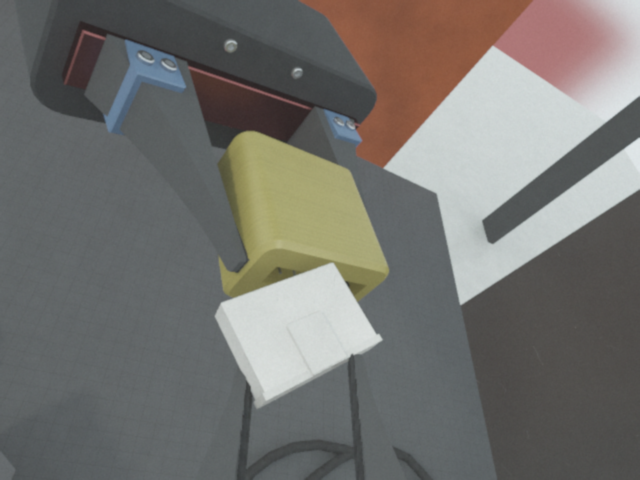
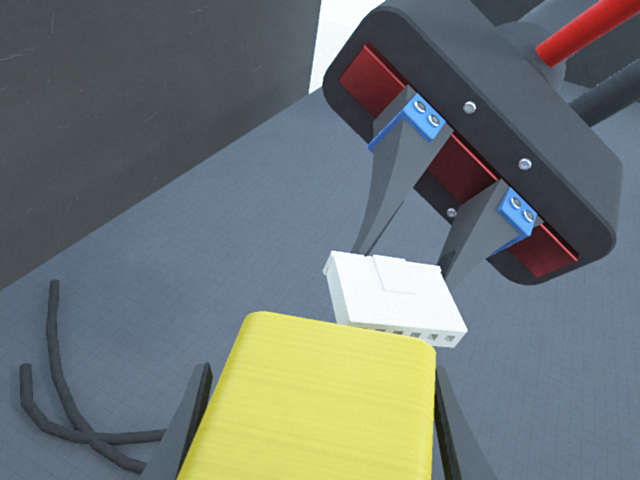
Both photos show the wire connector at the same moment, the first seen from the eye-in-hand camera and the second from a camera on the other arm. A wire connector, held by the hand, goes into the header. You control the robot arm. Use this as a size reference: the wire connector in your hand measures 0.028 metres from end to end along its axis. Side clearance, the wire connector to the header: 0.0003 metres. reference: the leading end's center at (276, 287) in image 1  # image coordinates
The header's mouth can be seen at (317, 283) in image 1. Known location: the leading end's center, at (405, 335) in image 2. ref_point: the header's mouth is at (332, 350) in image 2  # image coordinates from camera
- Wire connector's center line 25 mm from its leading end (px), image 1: (317, 361)
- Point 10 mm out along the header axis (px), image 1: (324, 309)
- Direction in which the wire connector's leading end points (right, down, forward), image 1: [-0.49, -0.82, 0.30]
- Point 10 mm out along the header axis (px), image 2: (338, 324)
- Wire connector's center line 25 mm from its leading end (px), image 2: (384, 275)
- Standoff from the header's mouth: 7.4 mm
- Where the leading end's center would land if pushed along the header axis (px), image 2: (403, 355)
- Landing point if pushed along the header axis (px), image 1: (272, 267)

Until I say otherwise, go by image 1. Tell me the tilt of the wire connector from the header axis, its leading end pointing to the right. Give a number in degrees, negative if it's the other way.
-14

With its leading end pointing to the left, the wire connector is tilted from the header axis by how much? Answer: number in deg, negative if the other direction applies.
14

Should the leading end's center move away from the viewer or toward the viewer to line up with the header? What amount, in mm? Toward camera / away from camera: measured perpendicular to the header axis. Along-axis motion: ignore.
Away, 16.8 mm

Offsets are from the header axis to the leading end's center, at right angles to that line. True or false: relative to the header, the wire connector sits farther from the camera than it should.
False

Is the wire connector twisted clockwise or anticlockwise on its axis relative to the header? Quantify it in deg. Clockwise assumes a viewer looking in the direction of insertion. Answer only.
Anticlockwise, 18 degrees

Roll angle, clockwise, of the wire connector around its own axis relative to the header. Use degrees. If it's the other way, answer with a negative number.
-18

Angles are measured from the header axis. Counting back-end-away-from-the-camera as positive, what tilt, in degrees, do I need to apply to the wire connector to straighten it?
-15 degrees

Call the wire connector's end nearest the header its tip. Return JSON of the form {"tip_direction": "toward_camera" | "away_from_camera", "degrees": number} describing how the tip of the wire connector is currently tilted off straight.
{"tip_direction": "toward_camera", "degrees": 15}

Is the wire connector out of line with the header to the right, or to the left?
left

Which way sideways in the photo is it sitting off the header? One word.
left

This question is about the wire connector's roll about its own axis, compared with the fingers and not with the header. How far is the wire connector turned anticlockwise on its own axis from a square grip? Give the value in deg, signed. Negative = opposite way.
-23

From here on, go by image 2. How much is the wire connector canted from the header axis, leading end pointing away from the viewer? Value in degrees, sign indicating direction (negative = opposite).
-1

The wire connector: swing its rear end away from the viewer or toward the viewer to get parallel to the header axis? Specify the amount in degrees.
Toward, 1 degree

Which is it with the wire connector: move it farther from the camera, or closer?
Move it farther from the camera, 4.2 mm.

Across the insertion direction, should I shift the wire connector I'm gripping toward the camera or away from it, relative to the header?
I should shift it away from the camera.
